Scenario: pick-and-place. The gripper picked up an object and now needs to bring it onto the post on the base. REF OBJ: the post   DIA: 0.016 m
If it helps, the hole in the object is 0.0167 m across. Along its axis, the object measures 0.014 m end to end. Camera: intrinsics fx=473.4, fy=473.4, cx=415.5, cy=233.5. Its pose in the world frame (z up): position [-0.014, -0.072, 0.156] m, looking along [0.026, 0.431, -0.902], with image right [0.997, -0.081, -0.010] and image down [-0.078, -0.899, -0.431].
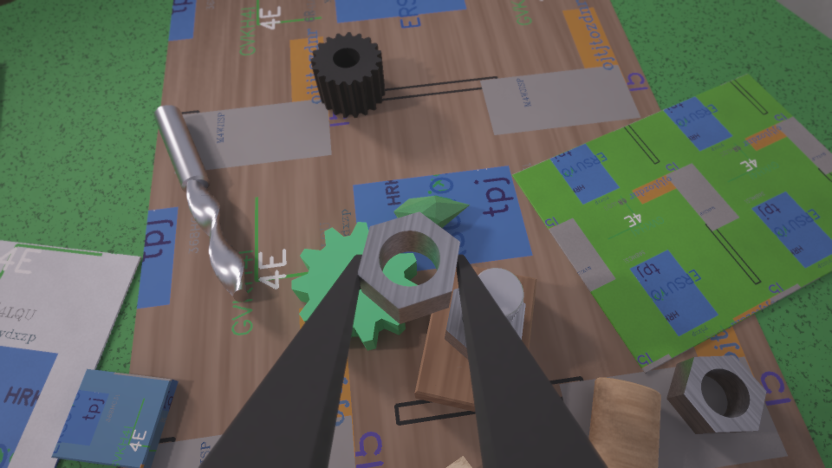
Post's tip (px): (497, 291)
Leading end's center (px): (409, 277)
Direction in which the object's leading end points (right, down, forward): [-0.01, 0.47, 0.88]

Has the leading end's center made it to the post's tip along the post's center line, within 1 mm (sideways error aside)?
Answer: Yes
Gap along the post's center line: 1 mm
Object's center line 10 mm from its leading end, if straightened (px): (409, 264)
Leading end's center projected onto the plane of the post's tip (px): (409, 277)

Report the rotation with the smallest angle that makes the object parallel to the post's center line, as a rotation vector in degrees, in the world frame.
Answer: [2, -1, 0]

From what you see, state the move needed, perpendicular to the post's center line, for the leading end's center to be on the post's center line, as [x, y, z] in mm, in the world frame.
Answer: [25.5, -6.5, 0.0]

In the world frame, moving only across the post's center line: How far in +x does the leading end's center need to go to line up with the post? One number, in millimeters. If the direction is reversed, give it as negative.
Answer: +25

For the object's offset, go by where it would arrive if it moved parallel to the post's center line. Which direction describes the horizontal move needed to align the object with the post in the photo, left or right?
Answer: Right

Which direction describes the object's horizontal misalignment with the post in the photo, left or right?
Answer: Left

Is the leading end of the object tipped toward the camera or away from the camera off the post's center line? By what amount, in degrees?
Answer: Toward, 2.5 degrees

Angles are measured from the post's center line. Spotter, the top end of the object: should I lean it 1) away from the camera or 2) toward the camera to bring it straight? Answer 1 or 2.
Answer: 2
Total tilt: 2.6 degrees
